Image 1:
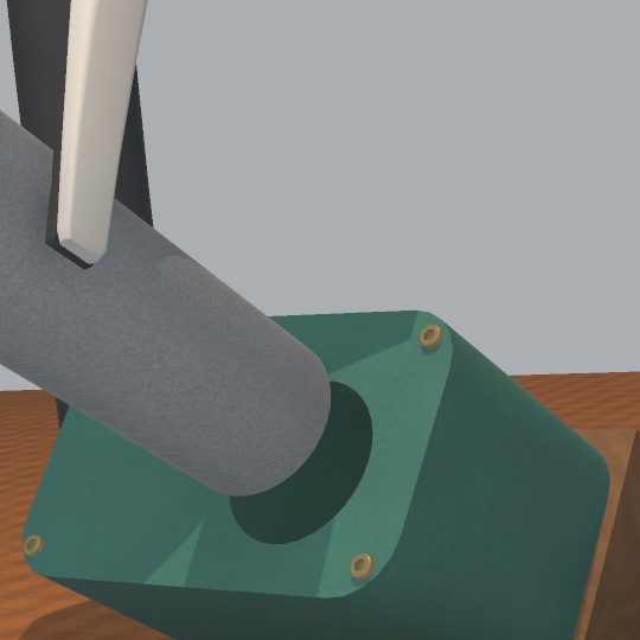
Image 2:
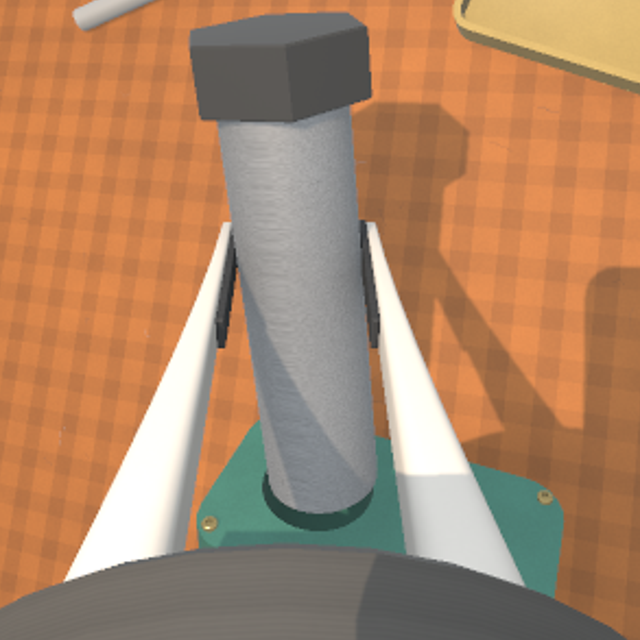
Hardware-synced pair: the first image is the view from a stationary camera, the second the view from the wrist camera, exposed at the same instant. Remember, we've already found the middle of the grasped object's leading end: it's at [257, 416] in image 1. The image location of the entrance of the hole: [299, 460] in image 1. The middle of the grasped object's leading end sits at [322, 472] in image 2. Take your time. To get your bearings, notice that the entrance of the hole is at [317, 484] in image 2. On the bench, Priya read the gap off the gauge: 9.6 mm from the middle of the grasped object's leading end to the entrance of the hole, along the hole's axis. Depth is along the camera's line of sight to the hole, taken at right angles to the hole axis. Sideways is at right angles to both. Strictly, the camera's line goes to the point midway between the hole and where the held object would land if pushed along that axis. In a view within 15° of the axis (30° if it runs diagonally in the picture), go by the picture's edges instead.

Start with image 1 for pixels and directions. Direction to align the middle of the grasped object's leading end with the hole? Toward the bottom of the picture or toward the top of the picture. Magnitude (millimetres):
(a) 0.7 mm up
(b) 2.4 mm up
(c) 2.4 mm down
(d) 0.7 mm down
c

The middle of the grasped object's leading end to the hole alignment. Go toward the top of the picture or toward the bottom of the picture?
down

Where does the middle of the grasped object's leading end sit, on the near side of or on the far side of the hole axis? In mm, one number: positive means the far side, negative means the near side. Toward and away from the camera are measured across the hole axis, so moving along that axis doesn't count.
4.1

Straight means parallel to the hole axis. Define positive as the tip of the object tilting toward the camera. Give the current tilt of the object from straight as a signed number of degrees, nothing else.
-7
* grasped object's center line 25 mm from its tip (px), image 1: [165, 354]
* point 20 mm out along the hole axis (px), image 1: [221, 410]
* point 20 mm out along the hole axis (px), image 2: [318, 430]
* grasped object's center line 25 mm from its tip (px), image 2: [314, 393]
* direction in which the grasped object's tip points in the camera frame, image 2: [0.09, 0.92, 0.39]
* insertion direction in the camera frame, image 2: [0.00, 0.88, 0.47]
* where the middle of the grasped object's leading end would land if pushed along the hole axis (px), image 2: [322, 498]
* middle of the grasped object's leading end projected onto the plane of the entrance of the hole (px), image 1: [293, 440]

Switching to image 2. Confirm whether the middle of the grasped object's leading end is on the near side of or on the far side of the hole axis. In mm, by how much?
near side, 4.6 mm

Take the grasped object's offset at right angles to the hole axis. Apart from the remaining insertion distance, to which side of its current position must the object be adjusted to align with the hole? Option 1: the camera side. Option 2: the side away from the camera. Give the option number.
2

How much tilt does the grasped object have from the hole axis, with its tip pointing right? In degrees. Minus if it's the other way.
6
